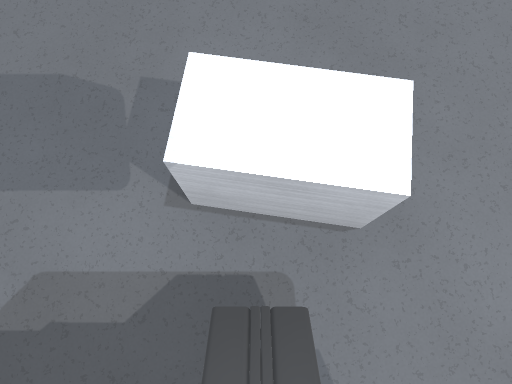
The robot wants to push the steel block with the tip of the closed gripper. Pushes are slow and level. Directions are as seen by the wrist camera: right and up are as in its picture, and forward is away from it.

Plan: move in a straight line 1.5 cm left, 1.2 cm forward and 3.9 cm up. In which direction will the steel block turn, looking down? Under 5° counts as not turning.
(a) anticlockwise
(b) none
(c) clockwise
c
